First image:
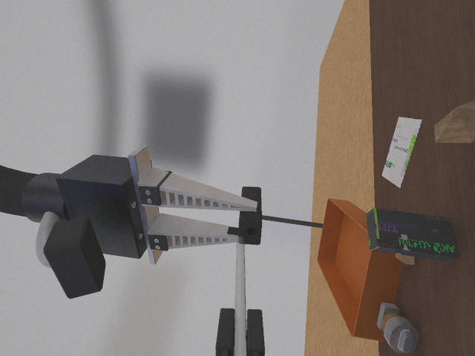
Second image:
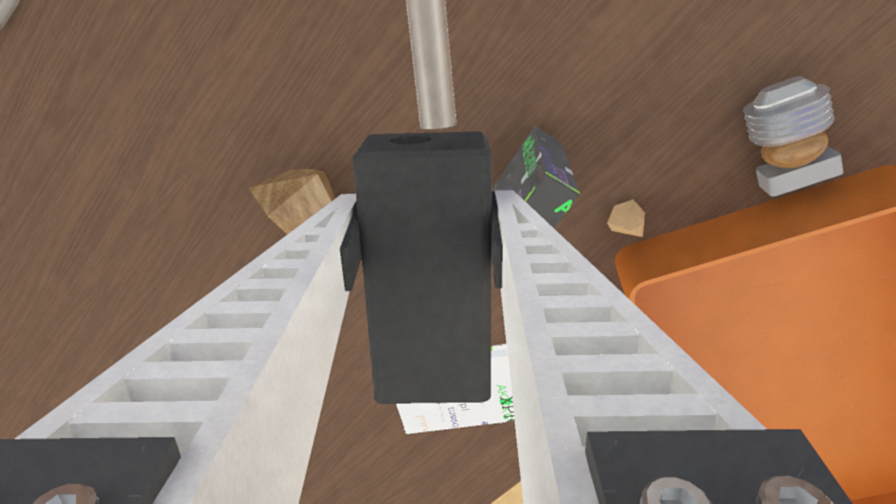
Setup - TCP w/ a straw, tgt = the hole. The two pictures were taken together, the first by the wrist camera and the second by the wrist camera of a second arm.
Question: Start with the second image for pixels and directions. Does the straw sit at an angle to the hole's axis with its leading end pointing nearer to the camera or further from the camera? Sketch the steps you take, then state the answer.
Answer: If it were straight, the straw would be seen about 80° from end-on
It's seen about 83° from end-on
Its tail end leans 83 - 80 = 3° further from the camera, so its leading end points nearer to the camera
So: Nearer
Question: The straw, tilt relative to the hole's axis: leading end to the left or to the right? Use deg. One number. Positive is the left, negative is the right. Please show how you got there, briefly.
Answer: Leading end at (438, 126)
10 mm back along its center line: (432, 67)
If it were straight, that would be at (436, 67)
The difference has a component of 4.0 px to the left
At about 5.81 px/mm, that's 4.0 / 5.81 = 0.7 mm
Its tail end leans asin(0.7 / 10) = 4° that way, so its leading end points to the right
So: -4
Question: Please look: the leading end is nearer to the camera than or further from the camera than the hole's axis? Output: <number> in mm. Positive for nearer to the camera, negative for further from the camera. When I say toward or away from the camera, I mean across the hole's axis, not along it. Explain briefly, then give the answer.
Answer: The second image: leading end at (438, 126), hole at (410, 139)
The first image: leading end at (240, 239), hole at (251, 231)
Let g be the gap along the axis, d the offset away from the second image's camera, and s the offset to the right in the second image
s ≈ 5.3 mm
In the second image it looks 2.2 mm out along the axis: 0.98 g + 0.2 d = 2.2
In the first image it looks -8.9 mm across the axis (right is positive): 1.0 d + 0.04 s = -8.9
Solving: g = 4.1 mm, d = -9.1 mm
So: +9.1
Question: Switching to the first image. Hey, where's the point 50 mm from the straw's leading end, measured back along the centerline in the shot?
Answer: (240, 290)
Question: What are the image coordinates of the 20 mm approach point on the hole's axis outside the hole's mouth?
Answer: (251, 249)
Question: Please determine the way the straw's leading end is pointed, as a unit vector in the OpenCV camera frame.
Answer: [0.01, -0.42, 0.91]
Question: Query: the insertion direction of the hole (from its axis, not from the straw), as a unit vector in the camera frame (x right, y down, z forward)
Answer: [0.07, -0.48, 0.88]
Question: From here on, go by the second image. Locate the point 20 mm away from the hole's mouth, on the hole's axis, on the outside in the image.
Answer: (405, 30)
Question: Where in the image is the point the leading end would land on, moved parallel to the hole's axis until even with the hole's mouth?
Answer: (439, 149)
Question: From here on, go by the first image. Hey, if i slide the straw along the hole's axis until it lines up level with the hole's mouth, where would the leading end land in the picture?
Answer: (240, 236)
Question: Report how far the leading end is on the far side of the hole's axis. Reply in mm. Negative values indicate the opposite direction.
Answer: +5.8
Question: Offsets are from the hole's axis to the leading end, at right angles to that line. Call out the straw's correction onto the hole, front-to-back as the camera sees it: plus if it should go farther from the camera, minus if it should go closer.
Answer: -5.8 mm
